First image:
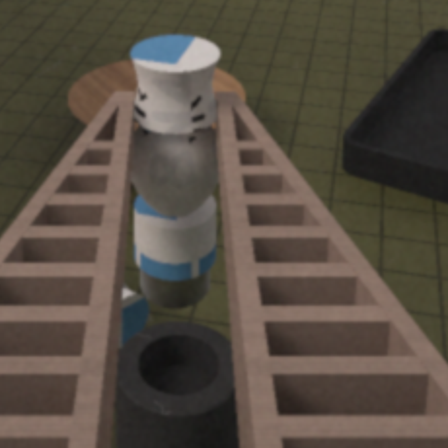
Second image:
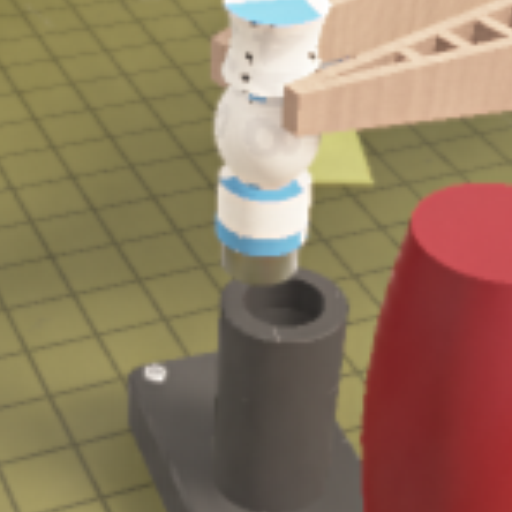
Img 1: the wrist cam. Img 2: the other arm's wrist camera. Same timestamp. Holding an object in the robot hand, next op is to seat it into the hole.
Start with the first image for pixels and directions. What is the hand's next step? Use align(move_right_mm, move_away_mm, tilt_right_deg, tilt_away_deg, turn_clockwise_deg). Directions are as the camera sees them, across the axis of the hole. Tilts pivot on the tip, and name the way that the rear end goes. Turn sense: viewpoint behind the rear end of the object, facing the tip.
align(0.7, -6.9, 0, 0, 0)
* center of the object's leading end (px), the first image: (175, 286)
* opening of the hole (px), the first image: (178, 363)
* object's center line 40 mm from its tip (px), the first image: (175, 86)
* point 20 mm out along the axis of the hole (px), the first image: (179, 266)
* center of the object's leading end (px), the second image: (259, 264)
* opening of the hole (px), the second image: (284, 301)
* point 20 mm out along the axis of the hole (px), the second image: (292, 204)
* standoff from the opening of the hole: 10.9 mm
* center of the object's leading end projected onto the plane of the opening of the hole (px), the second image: (255, 316)
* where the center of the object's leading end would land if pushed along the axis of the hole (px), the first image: (175, 336)
